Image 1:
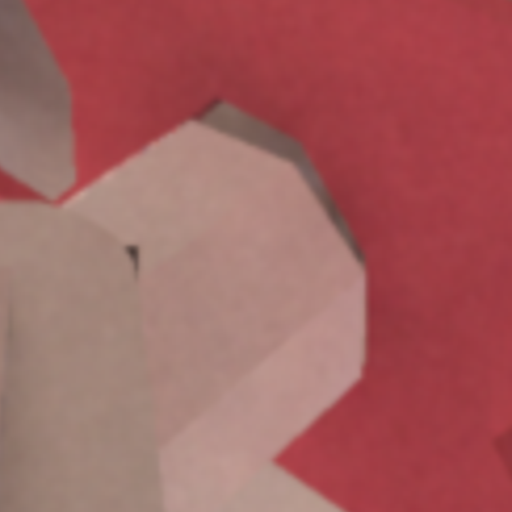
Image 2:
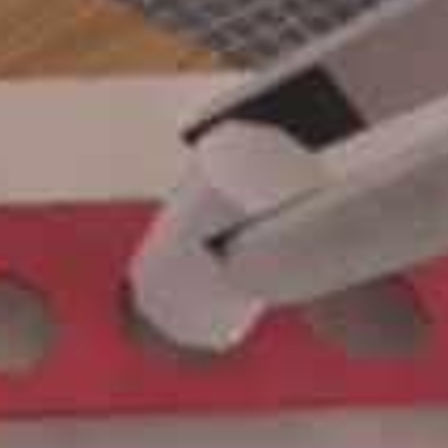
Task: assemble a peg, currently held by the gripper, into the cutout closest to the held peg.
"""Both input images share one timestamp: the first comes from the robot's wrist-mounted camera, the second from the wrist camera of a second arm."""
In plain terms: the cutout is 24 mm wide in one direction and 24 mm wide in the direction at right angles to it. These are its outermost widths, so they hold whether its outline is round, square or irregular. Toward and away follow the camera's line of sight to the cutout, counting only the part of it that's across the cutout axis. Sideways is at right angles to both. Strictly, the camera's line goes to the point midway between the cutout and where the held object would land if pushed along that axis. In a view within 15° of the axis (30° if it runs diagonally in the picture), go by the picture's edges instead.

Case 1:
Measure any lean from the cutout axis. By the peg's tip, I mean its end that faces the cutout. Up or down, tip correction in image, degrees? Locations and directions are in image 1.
Down 8°
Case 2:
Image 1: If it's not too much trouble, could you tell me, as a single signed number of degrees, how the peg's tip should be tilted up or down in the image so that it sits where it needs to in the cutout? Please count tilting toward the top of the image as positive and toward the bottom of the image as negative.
-8°
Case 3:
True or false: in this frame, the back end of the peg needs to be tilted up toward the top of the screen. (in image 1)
True
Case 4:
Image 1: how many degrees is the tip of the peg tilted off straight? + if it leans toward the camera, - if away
-9°
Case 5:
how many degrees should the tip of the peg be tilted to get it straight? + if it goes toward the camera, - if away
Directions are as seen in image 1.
+9°
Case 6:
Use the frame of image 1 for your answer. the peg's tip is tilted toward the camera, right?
no
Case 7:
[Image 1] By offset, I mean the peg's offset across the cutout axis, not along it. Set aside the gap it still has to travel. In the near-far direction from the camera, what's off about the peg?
It's too near the camera.
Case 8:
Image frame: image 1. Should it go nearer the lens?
No
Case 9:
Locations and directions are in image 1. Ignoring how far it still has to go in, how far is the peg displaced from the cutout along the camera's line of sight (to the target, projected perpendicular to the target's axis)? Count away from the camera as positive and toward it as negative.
-1.8 mm
